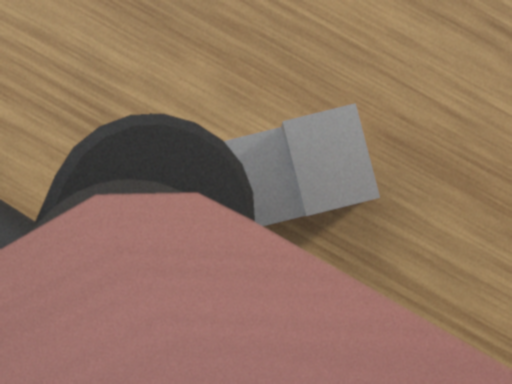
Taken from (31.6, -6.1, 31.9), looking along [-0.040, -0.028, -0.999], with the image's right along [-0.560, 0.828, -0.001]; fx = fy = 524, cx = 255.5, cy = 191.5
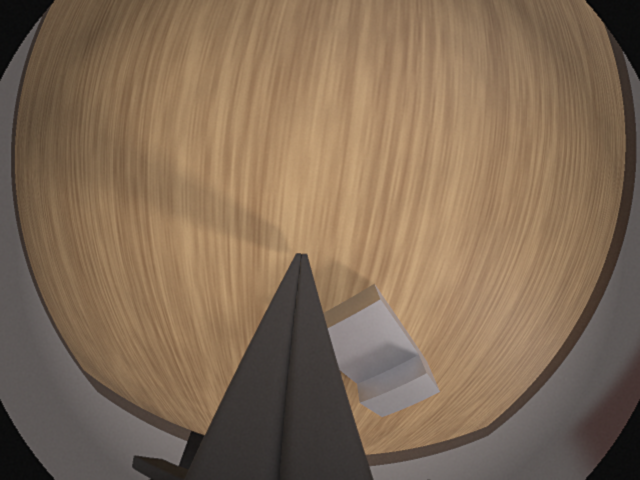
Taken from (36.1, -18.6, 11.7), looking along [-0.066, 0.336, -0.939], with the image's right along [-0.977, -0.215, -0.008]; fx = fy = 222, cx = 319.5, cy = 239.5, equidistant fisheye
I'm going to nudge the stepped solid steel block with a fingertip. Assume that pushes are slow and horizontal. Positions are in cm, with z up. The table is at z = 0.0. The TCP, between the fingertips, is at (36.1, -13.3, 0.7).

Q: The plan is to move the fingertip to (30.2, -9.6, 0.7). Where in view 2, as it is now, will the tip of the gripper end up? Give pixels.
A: (379, 324)

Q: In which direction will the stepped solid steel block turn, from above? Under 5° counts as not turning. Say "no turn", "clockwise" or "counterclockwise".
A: clockwise

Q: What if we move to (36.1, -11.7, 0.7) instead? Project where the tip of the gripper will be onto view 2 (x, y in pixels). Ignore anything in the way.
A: (297, 283)
